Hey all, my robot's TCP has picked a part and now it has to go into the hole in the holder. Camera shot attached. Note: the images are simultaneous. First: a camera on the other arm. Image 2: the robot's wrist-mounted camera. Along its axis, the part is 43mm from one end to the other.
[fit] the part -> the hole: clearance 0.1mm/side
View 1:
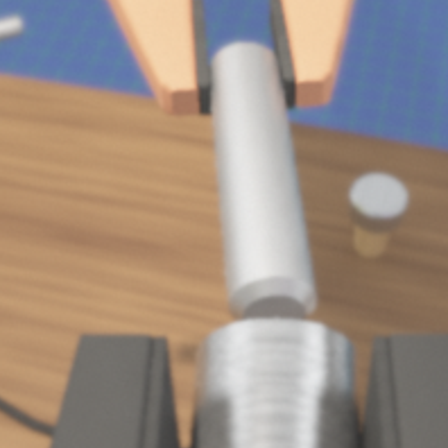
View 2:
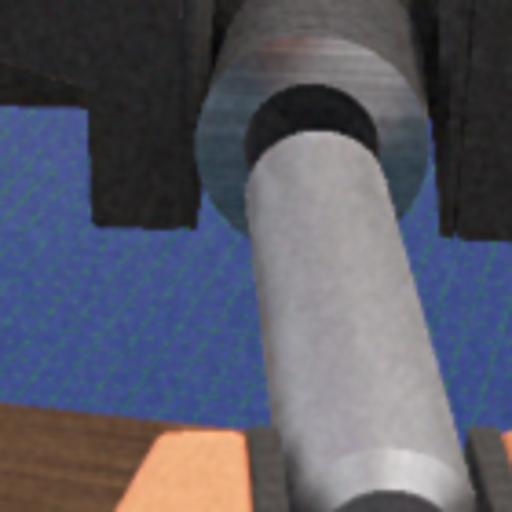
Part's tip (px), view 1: [274, 314]
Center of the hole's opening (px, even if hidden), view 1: [277, 361]
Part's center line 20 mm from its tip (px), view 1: [257, 182]
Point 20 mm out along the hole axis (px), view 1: [281, 210]
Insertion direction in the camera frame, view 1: [-0.03, 0.81, -0.58]
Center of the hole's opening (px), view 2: [311, 148]
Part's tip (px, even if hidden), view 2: [314, 187]
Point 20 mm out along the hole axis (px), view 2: [298, 249]
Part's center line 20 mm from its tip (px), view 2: [341, 323]
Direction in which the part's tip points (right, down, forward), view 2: [0.00, -0.44, 0.90]
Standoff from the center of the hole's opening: 6.2 mm
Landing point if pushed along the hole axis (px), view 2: [317, 158]
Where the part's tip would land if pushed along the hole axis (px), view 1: [272, 364]
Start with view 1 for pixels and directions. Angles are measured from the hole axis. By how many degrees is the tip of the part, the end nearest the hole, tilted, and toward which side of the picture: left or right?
7° to the right
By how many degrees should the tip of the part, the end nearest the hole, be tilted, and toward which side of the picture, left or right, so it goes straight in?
7° to the left
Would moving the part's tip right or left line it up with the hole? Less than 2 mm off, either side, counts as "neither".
neither
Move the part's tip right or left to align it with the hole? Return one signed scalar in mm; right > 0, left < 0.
+0.5
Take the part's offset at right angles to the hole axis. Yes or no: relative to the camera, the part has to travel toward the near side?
Yes
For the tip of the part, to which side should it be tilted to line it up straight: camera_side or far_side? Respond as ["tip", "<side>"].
["tip", "far_side"]
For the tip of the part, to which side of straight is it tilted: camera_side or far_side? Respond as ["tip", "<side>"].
["tip", "camera_side"]
